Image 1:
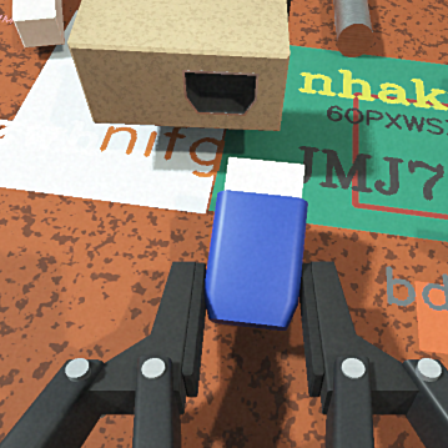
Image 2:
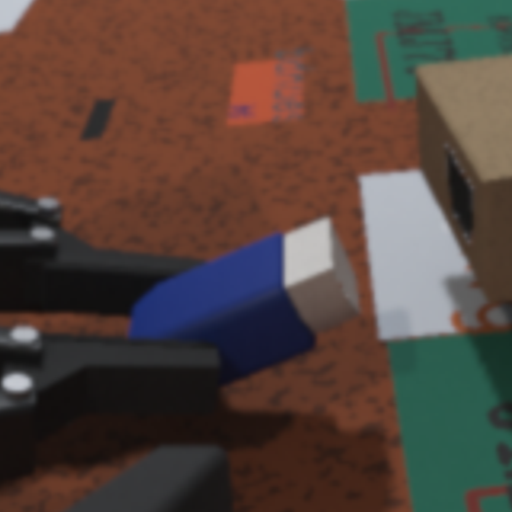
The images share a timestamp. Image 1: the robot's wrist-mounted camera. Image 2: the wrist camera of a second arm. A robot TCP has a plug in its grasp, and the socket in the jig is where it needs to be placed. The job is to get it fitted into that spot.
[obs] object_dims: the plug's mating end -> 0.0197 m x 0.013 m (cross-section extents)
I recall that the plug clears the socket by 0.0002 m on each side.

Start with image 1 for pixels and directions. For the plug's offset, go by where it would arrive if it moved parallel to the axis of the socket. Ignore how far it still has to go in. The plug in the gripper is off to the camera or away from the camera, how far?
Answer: Away from the camera, 4.2 mm.
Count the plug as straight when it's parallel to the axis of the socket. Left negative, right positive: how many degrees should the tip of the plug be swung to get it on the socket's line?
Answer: -6°
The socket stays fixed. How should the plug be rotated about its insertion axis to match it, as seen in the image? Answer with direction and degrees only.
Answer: clockwise 3 degrees
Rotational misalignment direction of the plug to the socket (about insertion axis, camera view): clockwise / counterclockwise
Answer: counterclockwise
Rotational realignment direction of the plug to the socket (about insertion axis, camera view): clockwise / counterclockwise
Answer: clockwise
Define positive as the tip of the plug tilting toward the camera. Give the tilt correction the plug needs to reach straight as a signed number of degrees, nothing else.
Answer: -19
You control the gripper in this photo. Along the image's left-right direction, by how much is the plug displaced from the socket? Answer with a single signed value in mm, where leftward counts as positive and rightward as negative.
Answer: -13.3 mm
